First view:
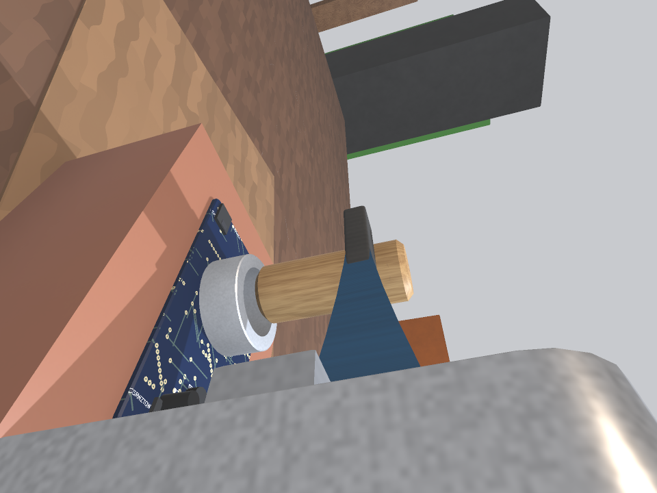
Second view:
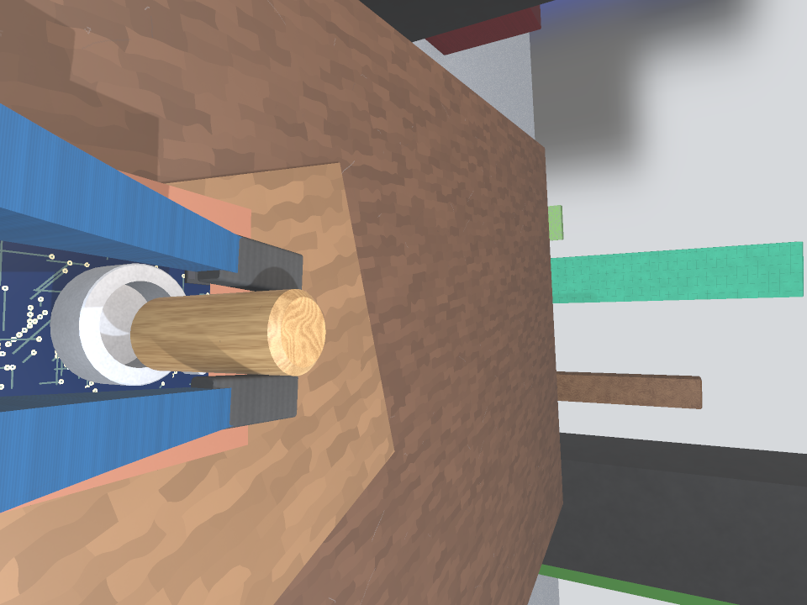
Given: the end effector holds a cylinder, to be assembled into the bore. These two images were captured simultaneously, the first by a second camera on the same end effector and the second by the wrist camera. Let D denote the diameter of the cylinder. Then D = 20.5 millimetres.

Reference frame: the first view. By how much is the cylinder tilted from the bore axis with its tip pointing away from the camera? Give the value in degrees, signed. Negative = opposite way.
+1
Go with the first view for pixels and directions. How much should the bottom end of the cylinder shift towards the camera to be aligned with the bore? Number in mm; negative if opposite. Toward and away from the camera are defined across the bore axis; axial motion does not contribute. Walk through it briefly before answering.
The first view: tip at (265,295), bore at (259,301)
The second view: tip at (160,333), bore at (142,324)
Let g be the gap along the axis, d the offset away from the first view's camera, and s the offset downward in the first view
s ≈ -1.7 mm
In the first view it looks 2.4 mm out along the axis: 0.92 g + 0.39 d = 2.4
In the second view it looks 2.8 mm across the axis (down is positive): 0.71 d + 0.7 s = 2.8
Solving: g = 0.2 mm, d = 5.6 mm
Final answer: +5.6
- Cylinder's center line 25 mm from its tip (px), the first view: (332,282)
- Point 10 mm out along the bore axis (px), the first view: (286,296)
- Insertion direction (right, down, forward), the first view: [-0.96, 0.19, 0.21]
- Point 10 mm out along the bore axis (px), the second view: (167,323)
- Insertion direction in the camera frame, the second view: [-0.89, 0.03, 0.45]
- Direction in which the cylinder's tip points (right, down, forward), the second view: [-0.89, 0.04, 0.46]
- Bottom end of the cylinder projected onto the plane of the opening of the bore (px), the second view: (159,333)
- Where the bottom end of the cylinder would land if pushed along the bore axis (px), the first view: (264,295)
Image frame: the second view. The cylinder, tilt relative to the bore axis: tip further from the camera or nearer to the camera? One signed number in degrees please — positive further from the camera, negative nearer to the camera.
0
